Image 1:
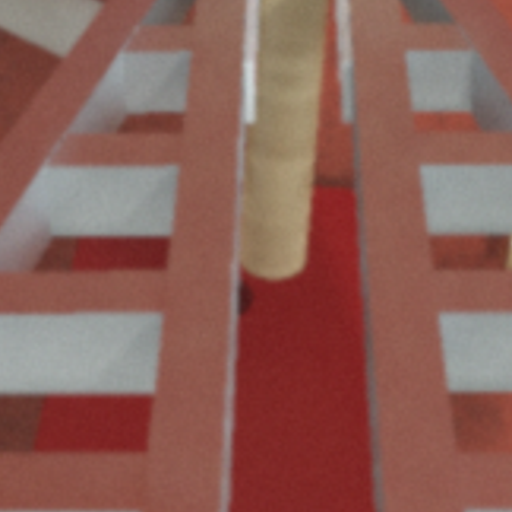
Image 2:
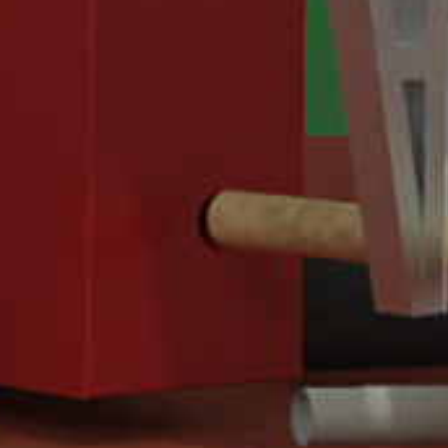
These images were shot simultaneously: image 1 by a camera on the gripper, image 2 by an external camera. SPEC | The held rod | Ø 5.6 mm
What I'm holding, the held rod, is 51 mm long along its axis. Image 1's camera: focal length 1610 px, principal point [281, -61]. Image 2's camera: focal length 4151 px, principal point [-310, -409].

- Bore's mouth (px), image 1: [219, 296]
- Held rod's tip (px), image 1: [271, 256]
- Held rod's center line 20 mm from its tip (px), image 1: [288, 52]
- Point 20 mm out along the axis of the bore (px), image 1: [231, 99]
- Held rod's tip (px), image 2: [227, 217]
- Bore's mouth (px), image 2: [218, 222]
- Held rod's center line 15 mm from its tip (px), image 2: [335, 230]
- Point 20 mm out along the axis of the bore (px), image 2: [361, 238]
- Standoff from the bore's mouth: 5.4 mm
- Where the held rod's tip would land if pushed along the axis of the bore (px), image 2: [189, 213]
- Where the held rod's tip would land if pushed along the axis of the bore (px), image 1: [267, 307]
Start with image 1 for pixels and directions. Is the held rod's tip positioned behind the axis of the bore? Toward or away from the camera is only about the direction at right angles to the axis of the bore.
No
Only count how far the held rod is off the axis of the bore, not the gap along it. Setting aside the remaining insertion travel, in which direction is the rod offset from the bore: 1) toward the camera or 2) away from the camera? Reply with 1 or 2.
1
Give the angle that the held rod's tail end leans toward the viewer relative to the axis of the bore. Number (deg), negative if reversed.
0.0
